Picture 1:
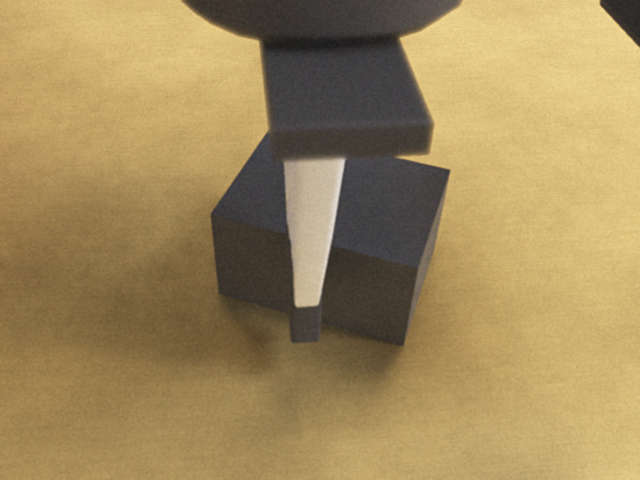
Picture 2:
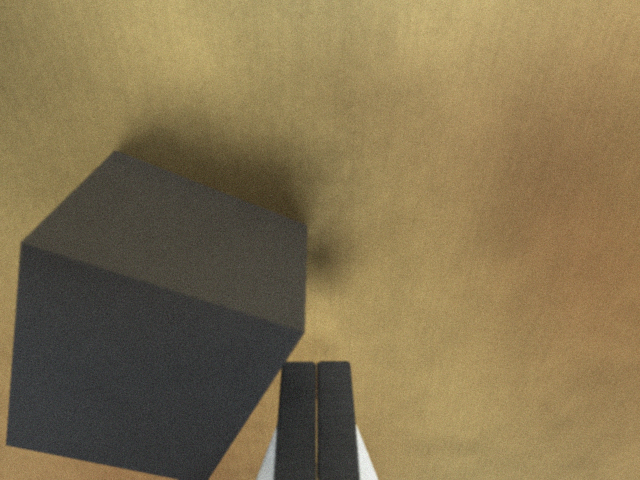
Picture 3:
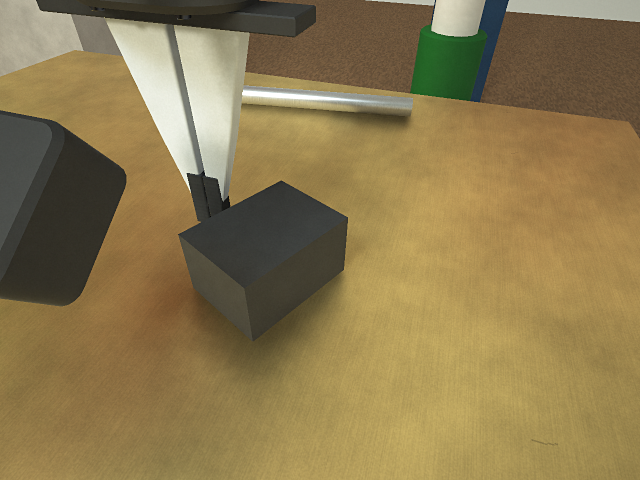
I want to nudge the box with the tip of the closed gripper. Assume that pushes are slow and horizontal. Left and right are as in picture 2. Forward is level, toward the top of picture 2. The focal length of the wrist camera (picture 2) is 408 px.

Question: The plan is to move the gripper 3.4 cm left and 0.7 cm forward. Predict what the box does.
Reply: It slides, and turns clockwise by about 20° (seen from above).

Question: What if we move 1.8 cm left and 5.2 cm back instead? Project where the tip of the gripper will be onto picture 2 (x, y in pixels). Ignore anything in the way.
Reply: (262, 470)

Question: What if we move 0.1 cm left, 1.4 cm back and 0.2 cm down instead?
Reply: (311, 395)
